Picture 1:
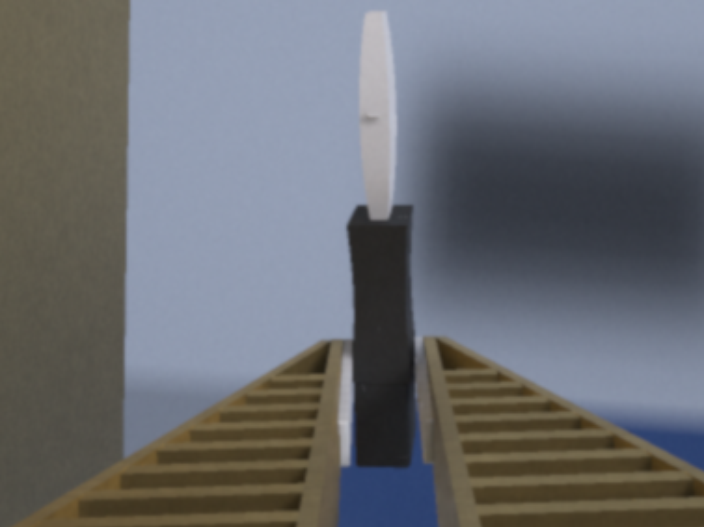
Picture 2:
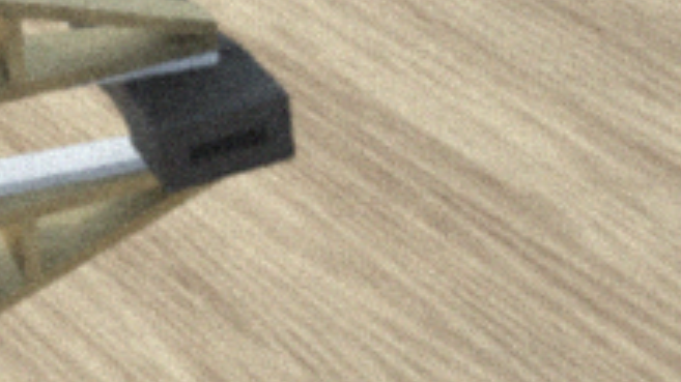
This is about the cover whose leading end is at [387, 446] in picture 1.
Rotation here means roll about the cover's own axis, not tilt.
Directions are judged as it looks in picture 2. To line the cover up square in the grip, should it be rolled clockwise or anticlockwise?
clockwise
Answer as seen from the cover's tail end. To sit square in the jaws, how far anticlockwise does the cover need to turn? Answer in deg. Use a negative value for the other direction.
+6
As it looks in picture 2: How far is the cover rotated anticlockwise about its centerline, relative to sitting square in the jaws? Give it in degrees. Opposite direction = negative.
+6
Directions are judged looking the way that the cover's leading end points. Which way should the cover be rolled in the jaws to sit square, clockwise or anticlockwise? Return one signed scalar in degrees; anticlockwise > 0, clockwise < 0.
+6
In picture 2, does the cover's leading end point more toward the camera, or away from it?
toward
